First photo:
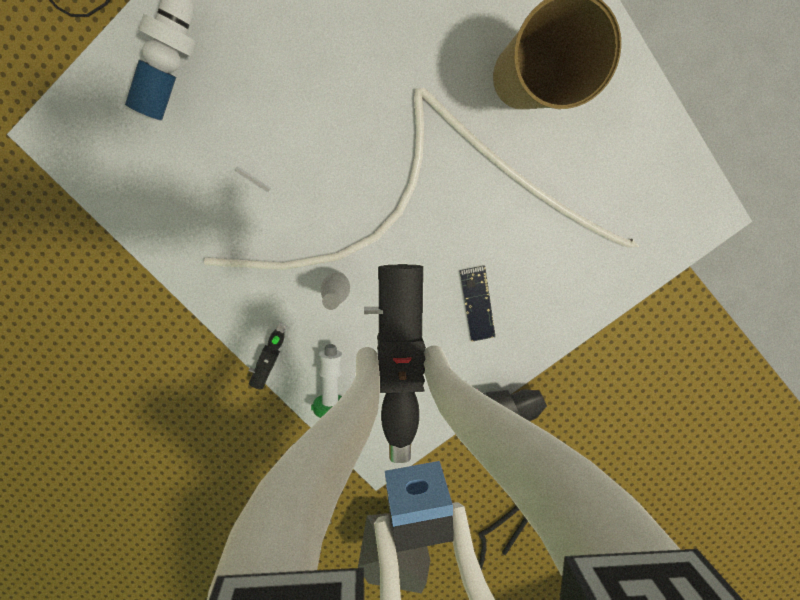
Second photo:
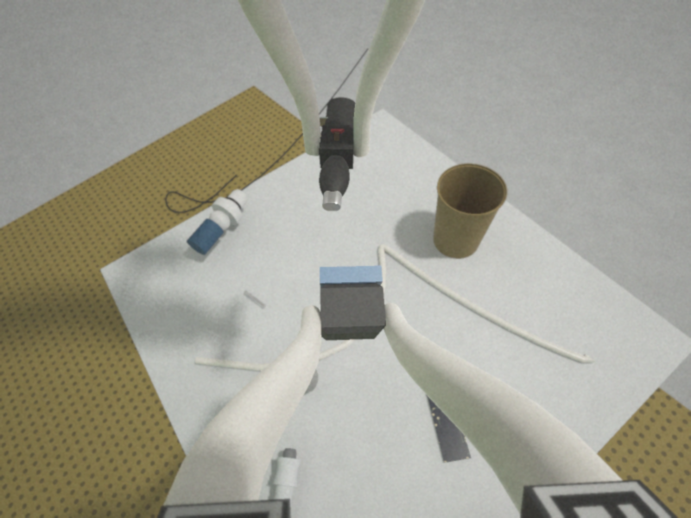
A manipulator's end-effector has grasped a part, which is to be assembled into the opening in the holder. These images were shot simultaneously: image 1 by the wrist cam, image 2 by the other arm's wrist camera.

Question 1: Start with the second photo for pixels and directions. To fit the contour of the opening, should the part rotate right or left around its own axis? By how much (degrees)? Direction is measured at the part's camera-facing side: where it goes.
Right, 4°
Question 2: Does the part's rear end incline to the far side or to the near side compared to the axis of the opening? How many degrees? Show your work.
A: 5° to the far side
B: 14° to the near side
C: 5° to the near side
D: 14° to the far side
Tip at [331, 207]
50 mm back along its center line: [339, 126]
If it were straight, that would be at [327, 105]
The difference has a component of 18.4 px to the far side
At about 1.48 px/mm, that's 18.4 / 1.48 = 12.4 mm
Its rear end leans asin(12.4 / 50) = 14° that way, so its tip points to the near side
=> D
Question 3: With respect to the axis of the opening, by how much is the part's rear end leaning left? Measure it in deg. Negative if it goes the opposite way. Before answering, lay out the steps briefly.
Tip at [331, 207]
50 mm back along its center line: [339, 126]
If it were straight, that would be at [327, 105]
The difference has a component of 10.5 px right
At about 2.21 px/mm, that's 10.5 / 2.21 = 4.8 mm
Its rear end leans asin(4.8 / 50) = 6° that way, so its tip points left
=> -6
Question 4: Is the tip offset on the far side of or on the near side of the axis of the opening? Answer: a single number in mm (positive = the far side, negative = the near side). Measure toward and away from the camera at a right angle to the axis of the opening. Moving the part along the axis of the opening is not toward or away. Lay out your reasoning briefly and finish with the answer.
The second photo: tip at [331, 207], opening at [348, 274]
The first photo: tip at [400, 458], opening at [417, 486]
Let g be the gap along the axis, d the offset away from the second photo's camera, and s the offset to the right in the second photo
s ≈ -5.6 mm
In the second photo it looks 26.9 mm out along the axis: 0.96 g - 0.3 d - 0.01 s = 26.9
In the first photo it looks 9.3 mm out along the axis: 0.61 g + 0.79 d + 0.06 s = 9.3
Solving: g = 25.6 mm, d = -7.6 mm
=> -7.6
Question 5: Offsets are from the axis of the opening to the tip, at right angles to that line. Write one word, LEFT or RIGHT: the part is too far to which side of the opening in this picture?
LEFT
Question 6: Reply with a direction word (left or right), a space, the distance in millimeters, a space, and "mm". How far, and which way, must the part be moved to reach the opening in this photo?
right 5.6 mm
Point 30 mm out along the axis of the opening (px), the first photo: [412, 430]
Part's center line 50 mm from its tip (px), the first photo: [400, 319]
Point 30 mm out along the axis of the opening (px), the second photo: [345, 205]
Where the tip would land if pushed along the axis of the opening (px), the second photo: [333, 268]
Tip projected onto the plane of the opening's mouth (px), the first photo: [404, 506]
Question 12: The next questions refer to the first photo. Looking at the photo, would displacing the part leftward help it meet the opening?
No
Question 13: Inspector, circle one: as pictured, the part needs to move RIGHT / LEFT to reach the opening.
Right
